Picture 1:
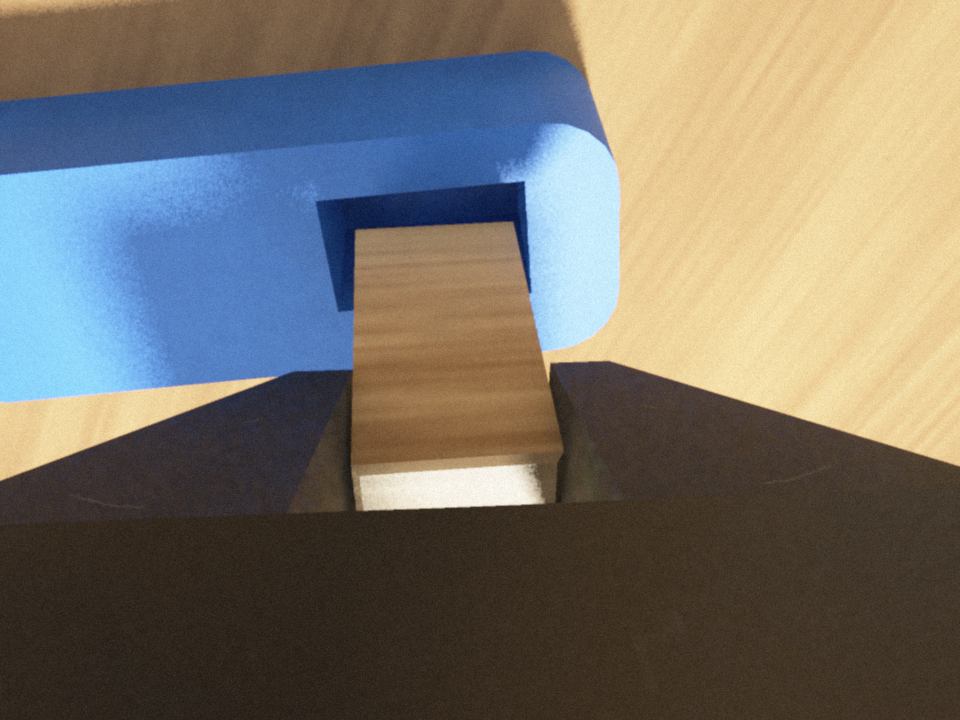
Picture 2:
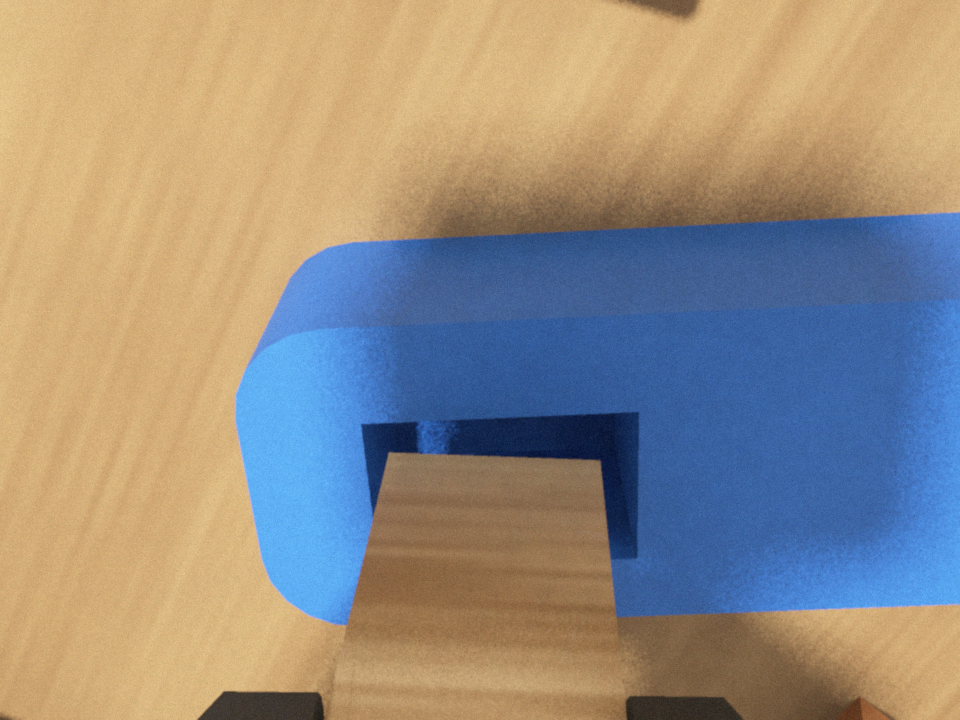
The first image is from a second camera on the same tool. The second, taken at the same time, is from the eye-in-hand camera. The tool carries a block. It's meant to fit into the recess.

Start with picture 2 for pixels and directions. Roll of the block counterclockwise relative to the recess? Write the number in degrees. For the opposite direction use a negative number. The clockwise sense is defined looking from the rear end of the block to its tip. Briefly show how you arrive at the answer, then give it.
Across its tip, its midline runs from (399, 495) to (588, 502)
Matched to the recess, that would run from (399, 500) to (588, 496)
So it's rolled about 4° clockwise
Answer: -4
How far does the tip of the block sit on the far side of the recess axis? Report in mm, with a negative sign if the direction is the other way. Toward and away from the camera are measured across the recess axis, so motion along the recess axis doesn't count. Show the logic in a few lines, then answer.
Picture 2: tip at (493, 498), recess at (503, 493)
Picture 1: tip at (435, 258), recess at (427, 249)
Let g be the gap along the axis, d the offset away from picture 2's camera, and s the offset to the right in picture 2
s ≈ -0.9 mm
In picture 2 it looks 0.4 mm out along the axis: 0.56 g + 0.83 d + 0.01 s = 0.4
In picture 1 it looks 1.1 mm out along the axis: 0.53 g - 0.85 d + 0.04 s = 1.1
Solving: g = 1.4 mm, d = -0.5 mm
Answer: -0.5
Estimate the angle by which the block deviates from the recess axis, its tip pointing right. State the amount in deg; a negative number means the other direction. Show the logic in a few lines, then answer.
Tip at (493, 498)
20 mm back along its center line: (482, 664)
If it were straight, that would be at (492, 663)
The difference has a component of 10.2 px left
At about 14.5 px/mm, that's 10.2 / 14.5 = 0.7 mm
Its rear end leans asin(0.7 / 20) = 2° that way, so its tip points right
Answer: 2
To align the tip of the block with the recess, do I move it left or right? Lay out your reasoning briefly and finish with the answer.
Tip at (493, 498), recess at (503, 493)
Gap along the axis ≈ 1.4 mm
Pushed straight in, it lands at (493, 489)
Its miss has a component of 10.2 px left
Scale that way ≈ 11.38 px/mm
Offset = 10.2 / 11.38 = 0.9 mm
Answer: right
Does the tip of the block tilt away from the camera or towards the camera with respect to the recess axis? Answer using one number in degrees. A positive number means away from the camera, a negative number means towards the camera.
0
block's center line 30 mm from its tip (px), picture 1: (452, 430)
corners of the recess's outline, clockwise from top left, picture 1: (315, 201), (524, 180), (531, 293), (338, 312)
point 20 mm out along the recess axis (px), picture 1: (430, 354)
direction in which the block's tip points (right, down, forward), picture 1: [-0.09, -0.61, 0.78]
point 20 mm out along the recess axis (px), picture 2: (505, 653)
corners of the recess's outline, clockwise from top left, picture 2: (360, 424), (639, 411), (637, 558), (379, 568)
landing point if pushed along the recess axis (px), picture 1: (435, 251)
